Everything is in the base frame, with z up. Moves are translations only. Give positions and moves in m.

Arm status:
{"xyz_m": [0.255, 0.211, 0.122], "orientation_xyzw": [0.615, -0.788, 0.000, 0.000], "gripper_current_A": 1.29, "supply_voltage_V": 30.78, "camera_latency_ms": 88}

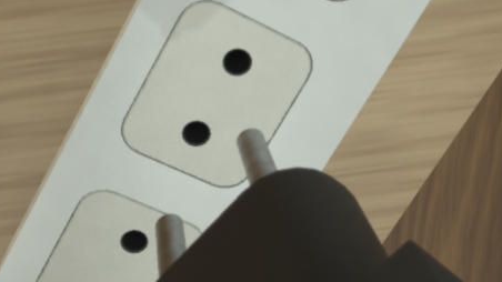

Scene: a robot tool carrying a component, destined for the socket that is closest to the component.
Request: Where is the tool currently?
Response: [0.255, 0.211, 0.122]

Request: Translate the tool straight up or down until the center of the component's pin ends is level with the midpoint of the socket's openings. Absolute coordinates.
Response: [0.255, 0.211, 0.090]

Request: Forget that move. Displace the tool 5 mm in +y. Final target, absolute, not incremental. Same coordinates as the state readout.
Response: [0.255, 0.216, 0.122]
